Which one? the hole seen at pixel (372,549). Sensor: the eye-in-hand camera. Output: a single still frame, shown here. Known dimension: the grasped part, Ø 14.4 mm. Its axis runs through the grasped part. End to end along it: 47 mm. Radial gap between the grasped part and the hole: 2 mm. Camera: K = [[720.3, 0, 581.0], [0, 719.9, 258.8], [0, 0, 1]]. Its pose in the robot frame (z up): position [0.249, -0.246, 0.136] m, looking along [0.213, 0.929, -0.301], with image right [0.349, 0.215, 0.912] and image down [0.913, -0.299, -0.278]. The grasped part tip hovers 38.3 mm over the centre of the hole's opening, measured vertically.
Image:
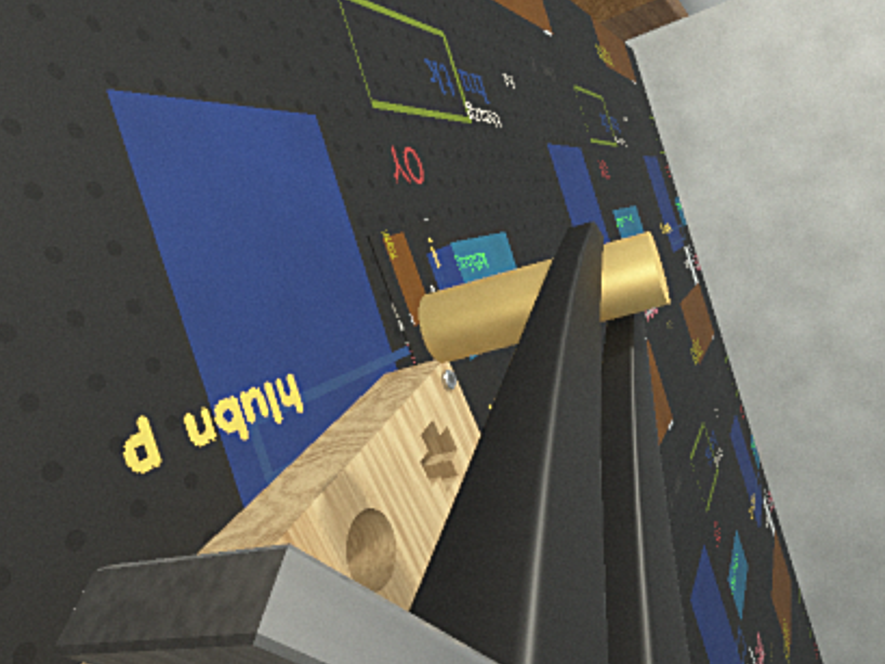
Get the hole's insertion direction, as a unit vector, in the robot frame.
[0.00, 0.00, -1.00]

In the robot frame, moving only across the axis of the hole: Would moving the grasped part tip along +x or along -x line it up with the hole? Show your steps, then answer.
Move down in the image ≈ 42.5 mm, along [0.91, -0.41, 0.00]
Move farther from the camera ≈ 18.7 mm, along [0.41, 0.91, 0.00]
x: 42.5 × 0.91 + 18.7 × 0.41 = 46.3 mm
Answer: +x

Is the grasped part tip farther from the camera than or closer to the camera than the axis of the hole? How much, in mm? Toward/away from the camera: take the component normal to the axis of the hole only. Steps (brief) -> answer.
Tip at (435, 328), hole at (372, 549)
Gap along the axis ≈ 38.3 mm
Pushed straight in, it lands at (286, 372)
Its miss has a component of 56.8 px closer to the camera
Scale that way ≈ 3.04 px/mm
Offset = 56.8 / 3.04 = 18.7 mm
Answer: closer, 18.7 mm

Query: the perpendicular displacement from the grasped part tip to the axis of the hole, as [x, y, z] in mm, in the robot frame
[46.5, -0.6, 0.0]

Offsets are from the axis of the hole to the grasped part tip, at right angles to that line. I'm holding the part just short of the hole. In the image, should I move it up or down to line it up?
down

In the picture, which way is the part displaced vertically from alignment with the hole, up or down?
Up

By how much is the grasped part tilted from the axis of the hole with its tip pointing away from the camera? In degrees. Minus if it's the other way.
-7

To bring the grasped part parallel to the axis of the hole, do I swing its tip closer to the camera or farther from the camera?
farther

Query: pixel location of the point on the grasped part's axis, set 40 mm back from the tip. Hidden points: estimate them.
(624, 277)

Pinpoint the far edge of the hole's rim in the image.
(395, 539)

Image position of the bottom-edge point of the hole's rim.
(379, 590)

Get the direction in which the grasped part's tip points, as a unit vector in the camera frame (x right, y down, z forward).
[-0.95, 0.27, 0.18]

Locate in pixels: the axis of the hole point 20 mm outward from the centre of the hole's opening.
(446, 535)

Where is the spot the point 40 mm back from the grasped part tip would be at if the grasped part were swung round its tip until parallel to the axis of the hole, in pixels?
(618, 274)

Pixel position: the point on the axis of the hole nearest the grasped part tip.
(519, 521)

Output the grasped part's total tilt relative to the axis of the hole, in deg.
7°
